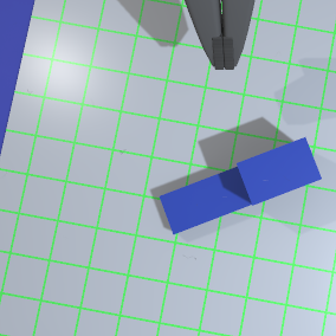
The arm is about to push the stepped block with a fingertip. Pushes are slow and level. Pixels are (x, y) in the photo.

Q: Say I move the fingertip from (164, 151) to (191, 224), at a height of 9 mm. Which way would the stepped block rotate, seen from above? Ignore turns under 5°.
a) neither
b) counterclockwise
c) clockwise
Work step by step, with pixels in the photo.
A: In the photo, it goes mostly down.
The center of mass is at (257, 180).
The push's line passes left of the center of mass.
Pushing down, left of the center of mass, turns it counterclockwise.
Answer: b
